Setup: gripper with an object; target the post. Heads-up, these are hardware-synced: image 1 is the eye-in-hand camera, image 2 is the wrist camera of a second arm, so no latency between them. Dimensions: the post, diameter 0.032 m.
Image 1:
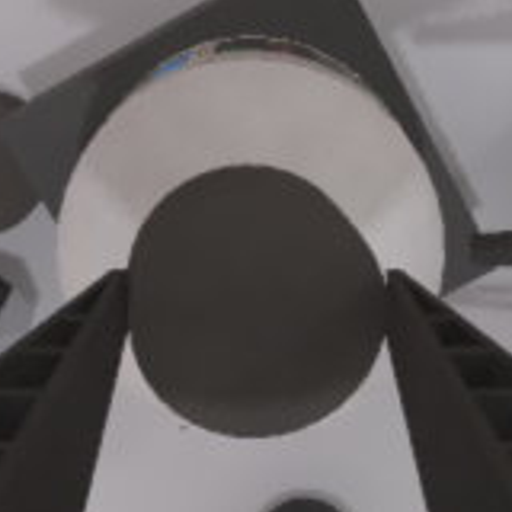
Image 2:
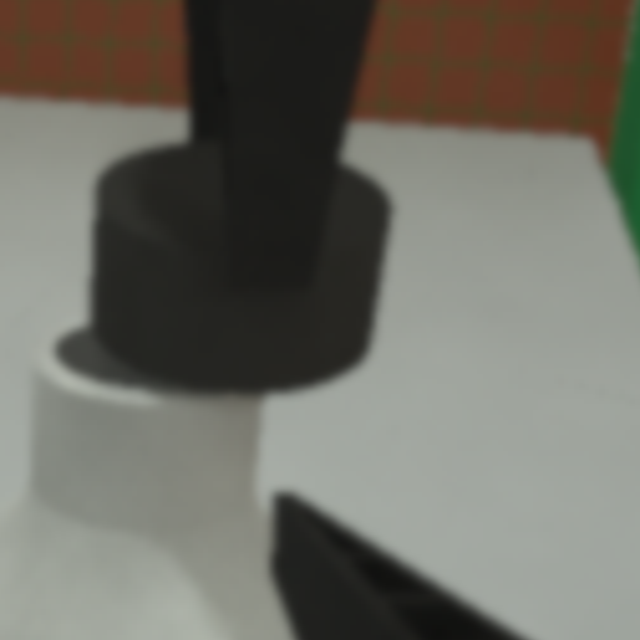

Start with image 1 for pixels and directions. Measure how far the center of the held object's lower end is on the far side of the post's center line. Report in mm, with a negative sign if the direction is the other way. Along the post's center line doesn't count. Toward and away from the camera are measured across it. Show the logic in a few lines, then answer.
Image 1: leading end at (245, 280), post at (249, 335)
Image 2: leading end at (229, 325), post at (148, 352)
Let g be the gap along the axis, d the offset away from image 1's camera, and s the offset to the right in image 1
s ≈ -0.9 mm
In image 1 it looks -8.8 mm out along the axis: 0.34 g + 0.94 d + 0.01 s = -8.8
In image 2 it looks 4.2 mm out along the axis: 0.93 g - 0.03 d - 0.37 s = 4.2
Solving: g = 3.8 mm, d = -10.7 mm
Final answer: -10.7
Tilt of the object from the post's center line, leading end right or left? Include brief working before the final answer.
Leading end at (245, 280)
10 mm back along its center line: (252, 298)
If it were straight, that would be at (244, 299)
The difference has a component of 7.8 px right
At about 6.5 px/mm, that's 7.8 / 6.5 = 1.2 mm
Its back end leans asin(1.2 / 10) = 7° that way, so its leading end points left
Final answer: Left
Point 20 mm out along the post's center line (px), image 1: (248, 380)
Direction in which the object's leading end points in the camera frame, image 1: [-0.12, -0.24, 0.96]
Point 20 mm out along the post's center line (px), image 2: (156, 210)
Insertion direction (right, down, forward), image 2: [-0.01, 0.91, 0.42]
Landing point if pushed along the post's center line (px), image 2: (227, 351)
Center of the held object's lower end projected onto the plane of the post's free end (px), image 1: (245, 273)
